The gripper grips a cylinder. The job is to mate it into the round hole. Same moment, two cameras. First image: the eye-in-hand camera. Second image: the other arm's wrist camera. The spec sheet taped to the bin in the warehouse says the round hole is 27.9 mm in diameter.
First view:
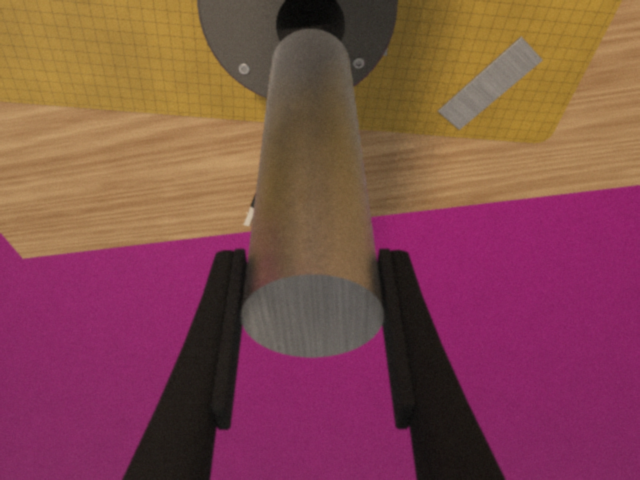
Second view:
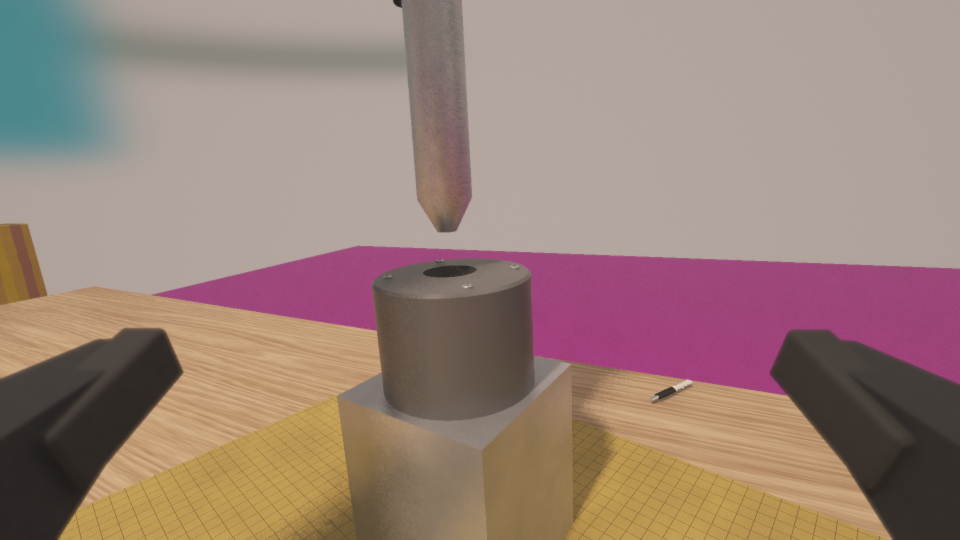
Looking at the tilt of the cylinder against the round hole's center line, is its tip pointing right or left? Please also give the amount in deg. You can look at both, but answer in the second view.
0 deg

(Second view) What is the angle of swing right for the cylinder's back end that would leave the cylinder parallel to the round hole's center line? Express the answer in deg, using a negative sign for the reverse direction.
0

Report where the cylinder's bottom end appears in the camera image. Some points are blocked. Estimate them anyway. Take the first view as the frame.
(310, 48)

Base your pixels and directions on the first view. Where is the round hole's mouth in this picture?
(310, 26)

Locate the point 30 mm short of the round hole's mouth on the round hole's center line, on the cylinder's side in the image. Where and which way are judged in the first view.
(310, 59)

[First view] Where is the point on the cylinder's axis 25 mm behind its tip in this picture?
(310, 80)

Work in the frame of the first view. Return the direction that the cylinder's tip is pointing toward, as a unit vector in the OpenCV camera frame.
[-0.01, -0.71, 0.71]

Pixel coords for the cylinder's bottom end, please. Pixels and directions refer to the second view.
(446, 231)

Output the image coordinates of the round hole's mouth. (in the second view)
(449, 271)

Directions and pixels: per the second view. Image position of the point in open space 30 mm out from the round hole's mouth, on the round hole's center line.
(445, 212)

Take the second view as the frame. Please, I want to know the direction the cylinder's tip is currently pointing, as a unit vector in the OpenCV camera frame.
[0.05, 0.98, 0.21]

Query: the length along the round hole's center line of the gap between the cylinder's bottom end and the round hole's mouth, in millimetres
21 mm

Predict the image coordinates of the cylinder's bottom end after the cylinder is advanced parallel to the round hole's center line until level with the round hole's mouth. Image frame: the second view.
(449, 271)

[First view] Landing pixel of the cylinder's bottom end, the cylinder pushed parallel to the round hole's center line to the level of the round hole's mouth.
(310, 26)
